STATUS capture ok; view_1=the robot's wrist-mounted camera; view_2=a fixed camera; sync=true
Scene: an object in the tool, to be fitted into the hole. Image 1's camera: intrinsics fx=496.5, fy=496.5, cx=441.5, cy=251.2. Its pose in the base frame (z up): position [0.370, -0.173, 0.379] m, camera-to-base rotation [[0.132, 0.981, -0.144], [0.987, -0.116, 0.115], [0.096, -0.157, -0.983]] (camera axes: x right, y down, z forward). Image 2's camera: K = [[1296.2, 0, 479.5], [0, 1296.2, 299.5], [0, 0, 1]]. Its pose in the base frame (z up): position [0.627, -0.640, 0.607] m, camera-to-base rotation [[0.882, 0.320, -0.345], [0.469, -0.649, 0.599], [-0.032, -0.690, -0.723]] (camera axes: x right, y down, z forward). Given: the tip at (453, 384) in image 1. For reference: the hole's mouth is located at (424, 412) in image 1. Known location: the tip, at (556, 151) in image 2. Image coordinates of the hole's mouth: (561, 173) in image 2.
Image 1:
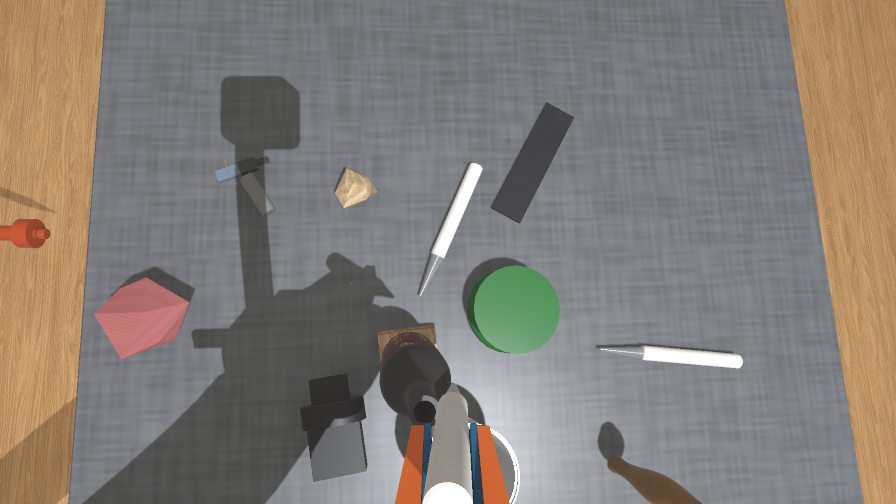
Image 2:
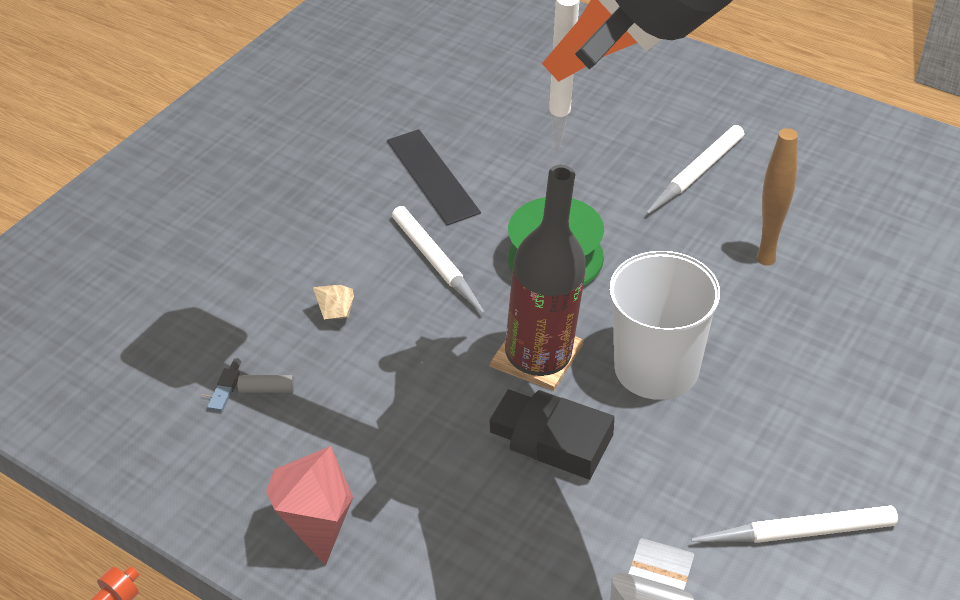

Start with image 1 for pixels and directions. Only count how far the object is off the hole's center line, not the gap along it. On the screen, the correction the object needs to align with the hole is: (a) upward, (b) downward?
(b) downward
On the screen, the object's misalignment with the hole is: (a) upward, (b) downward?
(a) upward
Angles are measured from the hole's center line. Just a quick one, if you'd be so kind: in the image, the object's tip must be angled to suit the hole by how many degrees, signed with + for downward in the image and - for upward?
+2°
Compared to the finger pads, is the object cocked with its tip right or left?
right
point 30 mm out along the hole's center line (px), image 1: (430, 432)
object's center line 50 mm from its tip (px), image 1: (452, 419)
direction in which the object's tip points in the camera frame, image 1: [0.04, 0.03, 1.00]
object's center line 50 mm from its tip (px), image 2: (561, 88)
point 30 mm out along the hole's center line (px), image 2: (567, 131)
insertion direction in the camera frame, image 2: [-0.05, 0.66, 0.75]
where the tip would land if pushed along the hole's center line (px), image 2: (556, 151)
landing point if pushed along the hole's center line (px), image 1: (453, 384)
